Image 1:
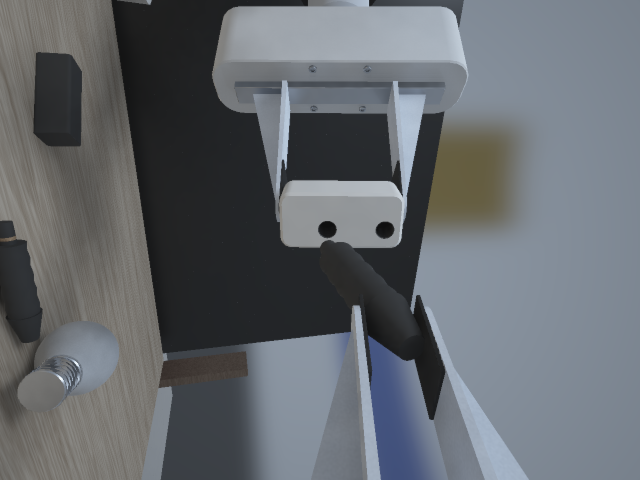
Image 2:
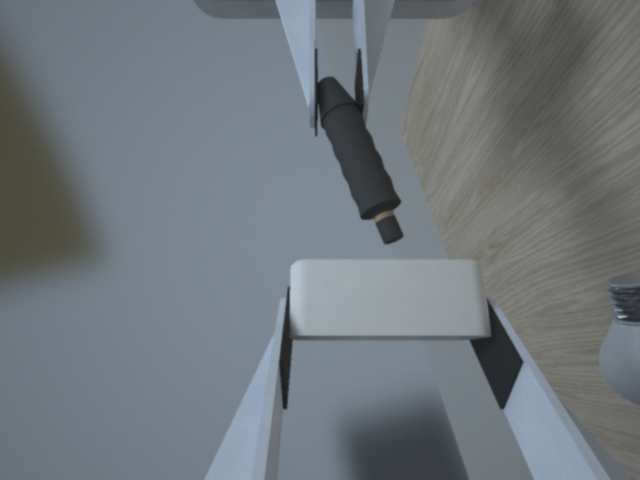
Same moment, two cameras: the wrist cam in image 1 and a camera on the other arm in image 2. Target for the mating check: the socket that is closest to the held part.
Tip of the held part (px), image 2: (394, 240)
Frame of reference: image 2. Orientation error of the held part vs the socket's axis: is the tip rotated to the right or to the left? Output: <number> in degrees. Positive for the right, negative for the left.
19
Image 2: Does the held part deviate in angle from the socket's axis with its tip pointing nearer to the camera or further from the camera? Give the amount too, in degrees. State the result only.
Further, 4°
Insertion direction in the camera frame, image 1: [0.02, -0.40, 0.91]
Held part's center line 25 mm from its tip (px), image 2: (370, 185)
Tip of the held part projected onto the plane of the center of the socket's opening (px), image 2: (396, 274)
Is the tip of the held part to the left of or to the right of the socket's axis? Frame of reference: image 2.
Left
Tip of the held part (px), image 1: (327, 247)
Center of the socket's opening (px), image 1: (327, 229)
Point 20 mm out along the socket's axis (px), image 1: (327, 245)
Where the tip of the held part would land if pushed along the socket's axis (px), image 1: (327, 236)
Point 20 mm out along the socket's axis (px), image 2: (395, 221)
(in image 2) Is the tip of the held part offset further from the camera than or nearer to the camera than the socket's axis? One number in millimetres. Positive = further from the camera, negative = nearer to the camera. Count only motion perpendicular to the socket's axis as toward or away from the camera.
3.8
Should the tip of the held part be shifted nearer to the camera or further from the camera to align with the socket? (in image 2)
Nearer
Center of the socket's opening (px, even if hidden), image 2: (398, 271)
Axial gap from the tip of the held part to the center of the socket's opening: 13.6 mm
